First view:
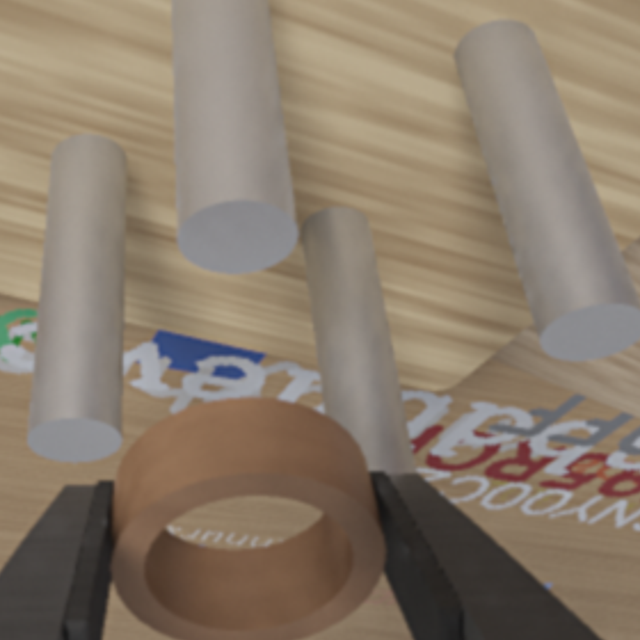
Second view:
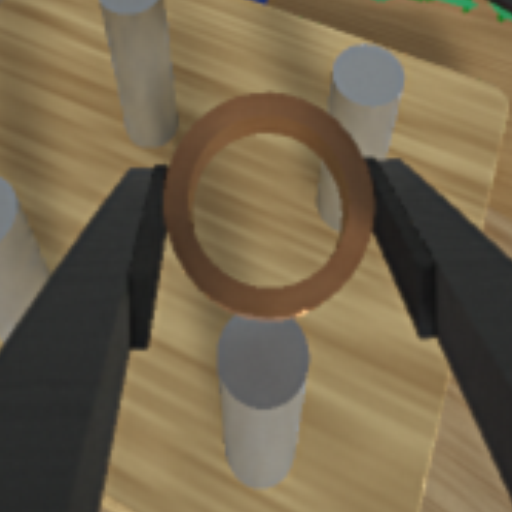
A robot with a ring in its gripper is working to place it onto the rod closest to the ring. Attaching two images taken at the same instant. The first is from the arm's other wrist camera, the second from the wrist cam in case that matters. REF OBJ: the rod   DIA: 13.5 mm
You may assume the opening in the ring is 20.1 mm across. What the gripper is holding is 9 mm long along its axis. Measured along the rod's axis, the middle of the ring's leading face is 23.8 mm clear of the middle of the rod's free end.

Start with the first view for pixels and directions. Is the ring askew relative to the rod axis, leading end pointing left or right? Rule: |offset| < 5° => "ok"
ok
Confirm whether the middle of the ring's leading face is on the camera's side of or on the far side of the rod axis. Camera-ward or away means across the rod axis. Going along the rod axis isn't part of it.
Far side
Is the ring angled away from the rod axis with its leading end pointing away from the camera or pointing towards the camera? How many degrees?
15° away
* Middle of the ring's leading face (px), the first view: (241, 486)
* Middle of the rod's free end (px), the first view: (237, 238)
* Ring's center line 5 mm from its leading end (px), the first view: (245, 527)
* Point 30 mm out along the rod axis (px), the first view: (257, 500)
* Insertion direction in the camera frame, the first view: [-0.04, -0.72, 0.70]
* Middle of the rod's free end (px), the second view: (263, 355)
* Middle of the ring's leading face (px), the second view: (267, 209)
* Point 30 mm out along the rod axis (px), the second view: (265, 274)
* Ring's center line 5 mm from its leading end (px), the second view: (267, 203)
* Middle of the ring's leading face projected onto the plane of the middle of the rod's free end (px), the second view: (264, 278)
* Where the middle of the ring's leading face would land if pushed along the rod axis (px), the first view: (228, 292)
